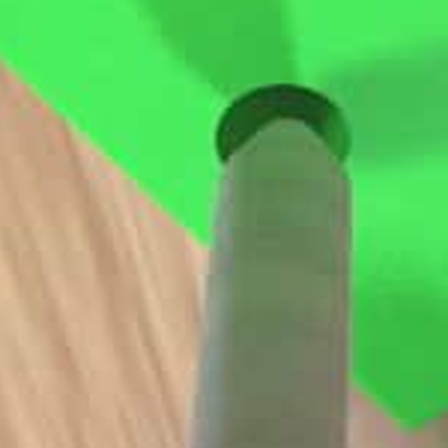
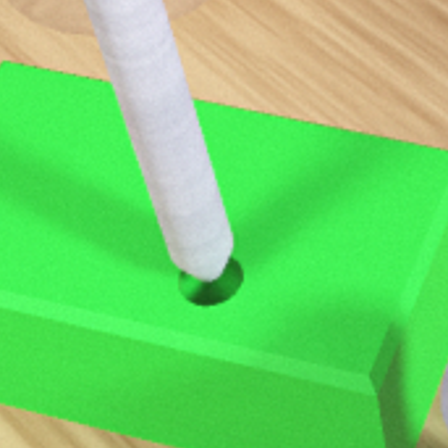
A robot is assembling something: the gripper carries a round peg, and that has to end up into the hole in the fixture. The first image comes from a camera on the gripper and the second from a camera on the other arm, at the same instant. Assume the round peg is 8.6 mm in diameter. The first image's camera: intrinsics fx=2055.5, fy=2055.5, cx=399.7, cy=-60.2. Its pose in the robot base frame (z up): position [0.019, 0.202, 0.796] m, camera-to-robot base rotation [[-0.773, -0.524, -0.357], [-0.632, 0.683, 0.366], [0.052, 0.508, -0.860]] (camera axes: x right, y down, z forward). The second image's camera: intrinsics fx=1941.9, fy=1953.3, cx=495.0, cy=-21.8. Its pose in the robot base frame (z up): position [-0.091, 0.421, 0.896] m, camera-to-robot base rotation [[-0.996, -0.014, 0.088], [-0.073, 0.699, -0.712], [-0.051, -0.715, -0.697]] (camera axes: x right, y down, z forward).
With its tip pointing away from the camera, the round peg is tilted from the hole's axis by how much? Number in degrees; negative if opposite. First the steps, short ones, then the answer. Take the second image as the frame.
Tip at [208, 268]
50 mm back along its center line: [127, 11]
If it were straight, that would be at [142, 5]
The difference has a component of 2.1 px nearer to the camera
At about 5.91 px/mm, that's 2.1 / 5.91 = 0.4 mm
Its tail end leans asin(0.4 / 50) = 0° that way
Answer: 0

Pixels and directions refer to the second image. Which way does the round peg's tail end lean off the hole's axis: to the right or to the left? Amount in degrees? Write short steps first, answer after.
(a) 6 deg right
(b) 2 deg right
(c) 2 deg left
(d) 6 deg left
Tip at [208, 268]
50 mm back along its center line: [127, 11]
If it were straight, that would be at [142, 5]
The difference has a component of 16.6 px to the left
At about 8.71 px/mm, that's 16.6 / 8.71 = 1.9 mm
Its tail end leans asin(1.9 / 50) = 2° that way, so its tip points to the right
Answer: c

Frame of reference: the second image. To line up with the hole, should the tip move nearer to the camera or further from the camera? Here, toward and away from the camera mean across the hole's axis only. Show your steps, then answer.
The second image: tip at [208, 268], hole at [210, 279]
The first image: tip at [287, 144], hole at [282, 139]
Let g be the gap along the axis, d the offset away from the second image's camera, and s the offset to the right in the second image
s ≈ 0.1 mm
In the second image it looks 1.4 mm out along the axis: 0.62 g + 0.78 d = 1.4
In the first image it looks 0.3 mm out along the axis: 0.59 g - 0.77 d + 0.23 s = 0.3
Solving: g = 1.4 mm, d = 0.7 mm
Answer: Nearer
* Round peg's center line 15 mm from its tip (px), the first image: [278, 294]
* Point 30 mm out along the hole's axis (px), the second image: [173, 131]
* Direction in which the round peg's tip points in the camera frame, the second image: [0.09, 0.70, 0.71]
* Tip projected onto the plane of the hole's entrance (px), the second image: [210, 275]
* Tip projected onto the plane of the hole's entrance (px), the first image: [286, 131]

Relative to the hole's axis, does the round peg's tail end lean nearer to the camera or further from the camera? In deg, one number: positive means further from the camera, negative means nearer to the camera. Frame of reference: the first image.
0

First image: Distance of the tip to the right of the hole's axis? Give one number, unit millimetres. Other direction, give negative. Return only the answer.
0.3
